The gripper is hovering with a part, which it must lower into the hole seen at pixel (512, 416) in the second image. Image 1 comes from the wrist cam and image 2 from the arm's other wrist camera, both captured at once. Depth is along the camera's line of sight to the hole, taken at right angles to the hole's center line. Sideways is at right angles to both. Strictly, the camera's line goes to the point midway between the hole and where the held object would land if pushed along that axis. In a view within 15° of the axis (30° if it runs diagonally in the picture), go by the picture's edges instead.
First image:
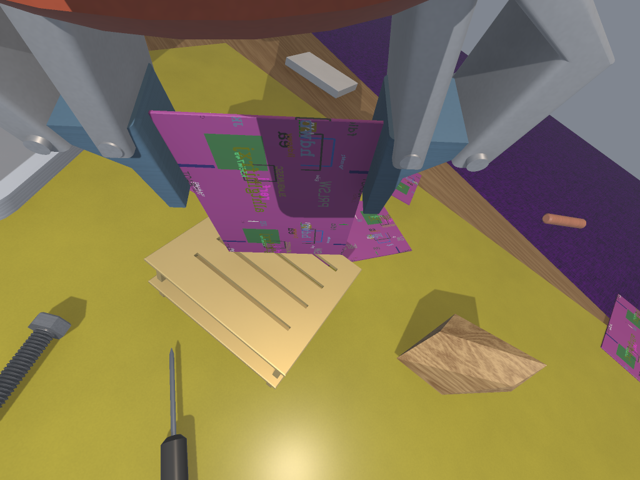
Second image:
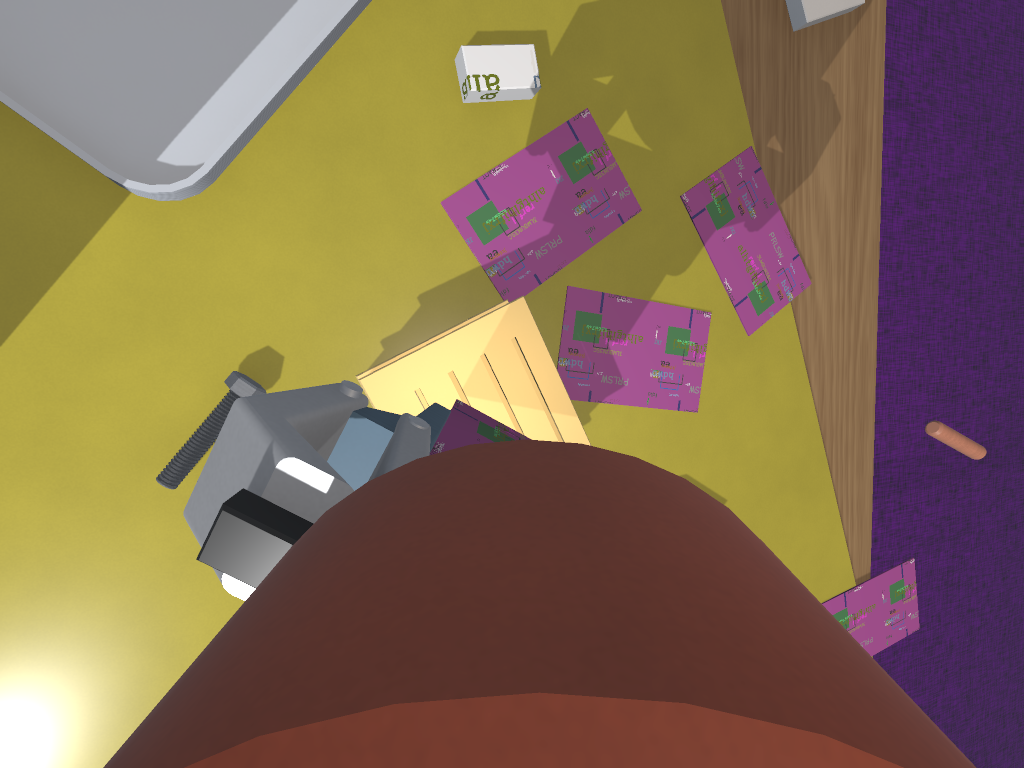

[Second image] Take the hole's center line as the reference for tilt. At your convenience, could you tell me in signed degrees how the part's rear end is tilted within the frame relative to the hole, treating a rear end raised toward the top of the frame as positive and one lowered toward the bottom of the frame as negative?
-14.6°
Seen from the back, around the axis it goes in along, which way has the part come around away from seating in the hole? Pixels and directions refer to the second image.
Counterclockwise
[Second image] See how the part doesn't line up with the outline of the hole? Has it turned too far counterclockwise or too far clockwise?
counterclockwise
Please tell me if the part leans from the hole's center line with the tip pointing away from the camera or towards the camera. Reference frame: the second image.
away
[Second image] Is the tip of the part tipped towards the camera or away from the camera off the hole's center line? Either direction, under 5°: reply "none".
away
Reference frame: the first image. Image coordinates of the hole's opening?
x=279, y=254
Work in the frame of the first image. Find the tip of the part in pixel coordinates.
x=286, y=252
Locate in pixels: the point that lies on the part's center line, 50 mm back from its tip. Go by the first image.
x=278, y=197
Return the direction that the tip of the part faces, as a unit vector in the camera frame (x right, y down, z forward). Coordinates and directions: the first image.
[-0.05, 0.40, 0.91]
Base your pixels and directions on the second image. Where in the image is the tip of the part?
x=518, y=433
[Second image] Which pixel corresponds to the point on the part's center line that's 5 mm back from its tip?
x=518, y=437
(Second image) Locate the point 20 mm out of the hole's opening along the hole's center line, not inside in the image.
x=531, y=424
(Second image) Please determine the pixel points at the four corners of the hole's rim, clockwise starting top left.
x=479, y=356, x=485, y=353, x=543, y=473, x=538, y=476
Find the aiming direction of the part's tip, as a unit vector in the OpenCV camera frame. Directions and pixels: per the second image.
[0.01, -0.20, 0.98]
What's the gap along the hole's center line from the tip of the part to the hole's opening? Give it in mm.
9 mm
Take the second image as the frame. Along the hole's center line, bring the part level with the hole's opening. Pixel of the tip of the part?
x=510, y=429
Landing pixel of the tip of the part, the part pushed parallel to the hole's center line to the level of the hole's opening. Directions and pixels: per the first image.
x=282, y=262
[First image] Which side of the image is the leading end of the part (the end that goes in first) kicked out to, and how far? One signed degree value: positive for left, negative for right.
-10.5°
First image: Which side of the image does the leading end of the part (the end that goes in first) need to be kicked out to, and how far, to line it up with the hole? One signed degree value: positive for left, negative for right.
10.5°
